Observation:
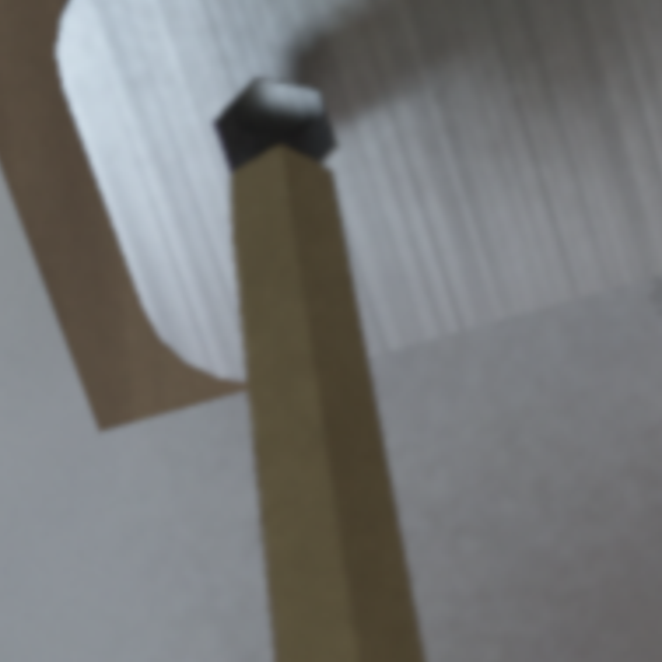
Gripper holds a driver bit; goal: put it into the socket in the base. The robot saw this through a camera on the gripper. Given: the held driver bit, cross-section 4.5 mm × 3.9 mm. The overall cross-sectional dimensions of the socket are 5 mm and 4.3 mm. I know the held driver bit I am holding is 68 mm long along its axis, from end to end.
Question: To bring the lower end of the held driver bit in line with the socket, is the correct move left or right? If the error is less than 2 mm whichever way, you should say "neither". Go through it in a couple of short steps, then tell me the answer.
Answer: Tip at [281, 197], socket at [275, 135]
Gap along the axis ≈ 7.5 mm
Pushed straight in, it lands at [282, 125]
Its miss has a component of 6.8 px right
Scale that way ≈ 24.88 px/mm
Offset = 6.8 / 24.88 = 0.3 mm
Answer: neither

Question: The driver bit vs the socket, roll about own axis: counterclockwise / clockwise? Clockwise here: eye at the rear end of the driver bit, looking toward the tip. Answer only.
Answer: clockwise
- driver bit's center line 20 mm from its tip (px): [317, 449]
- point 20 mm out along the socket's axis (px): [270, 351]
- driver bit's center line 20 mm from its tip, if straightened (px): [276, 443]
